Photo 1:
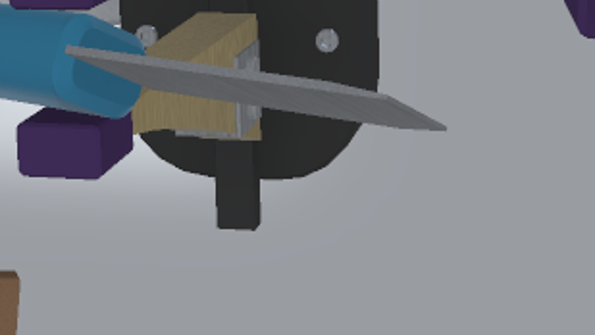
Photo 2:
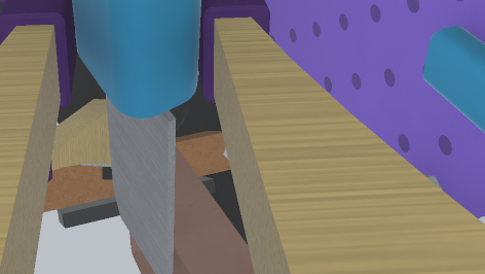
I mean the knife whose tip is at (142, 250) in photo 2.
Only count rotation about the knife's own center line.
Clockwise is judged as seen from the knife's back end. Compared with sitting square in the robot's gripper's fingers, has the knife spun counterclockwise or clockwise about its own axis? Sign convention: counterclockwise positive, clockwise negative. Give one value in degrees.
+28

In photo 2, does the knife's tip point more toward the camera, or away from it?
away
